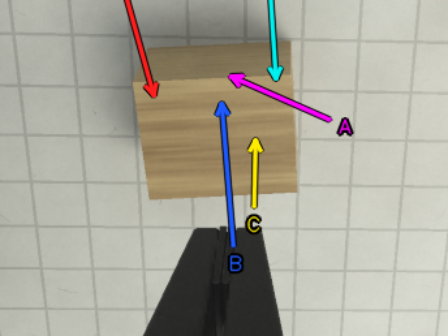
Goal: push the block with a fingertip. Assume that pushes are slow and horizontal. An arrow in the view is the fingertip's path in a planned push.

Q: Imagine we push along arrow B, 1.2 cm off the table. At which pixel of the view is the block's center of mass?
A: [221, 118]

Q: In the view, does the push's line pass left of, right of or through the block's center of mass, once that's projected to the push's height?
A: Through it

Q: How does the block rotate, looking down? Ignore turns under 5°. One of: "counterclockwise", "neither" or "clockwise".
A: neither
